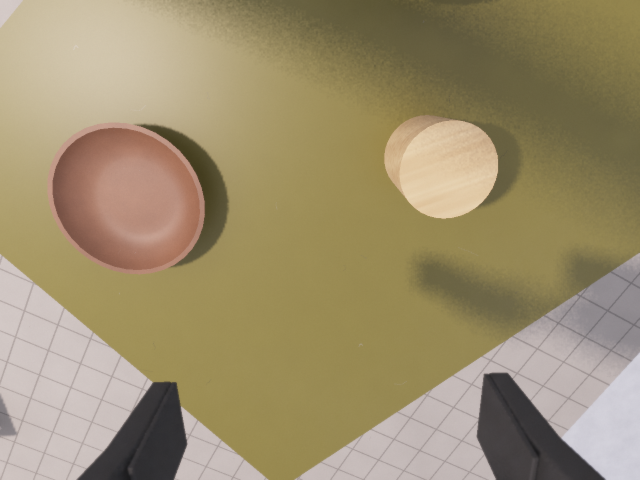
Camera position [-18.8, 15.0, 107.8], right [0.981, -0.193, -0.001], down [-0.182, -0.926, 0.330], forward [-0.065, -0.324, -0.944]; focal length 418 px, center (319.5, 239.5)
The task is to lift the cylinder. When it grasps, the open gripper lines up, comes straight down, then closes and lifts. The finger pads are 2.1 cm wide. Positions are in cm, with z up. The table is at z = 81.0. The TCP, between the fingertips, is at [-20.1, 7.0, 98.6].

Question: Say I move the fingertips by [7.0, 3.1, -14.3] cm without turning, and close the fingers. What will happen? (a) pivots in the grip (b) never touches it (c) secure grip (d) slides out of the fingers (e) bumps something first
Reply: c

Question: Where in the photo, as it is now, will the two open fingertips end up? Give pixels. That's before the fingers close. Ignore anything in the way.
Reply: [364, 166] and [509, 162]
